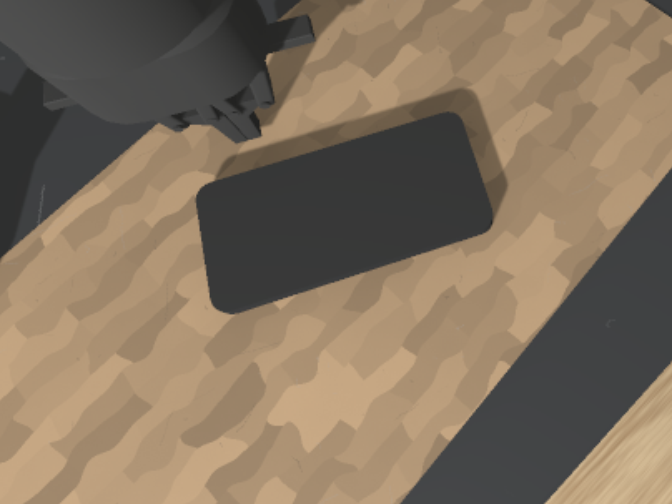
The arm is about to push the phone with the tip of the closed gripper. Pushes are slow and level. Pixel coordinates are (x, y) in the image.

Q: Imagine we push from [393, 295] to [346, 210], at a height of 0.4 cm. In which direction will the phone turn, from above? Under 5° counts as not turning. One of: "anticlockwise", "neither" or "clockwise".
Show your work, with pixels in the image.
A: In the image, it goes mostly up.
The center of mass is at [345, 208].
The push's line passes through the center of mass.
Pushing up, through the center of mass, slides it with almost no turn.
Answer: neither
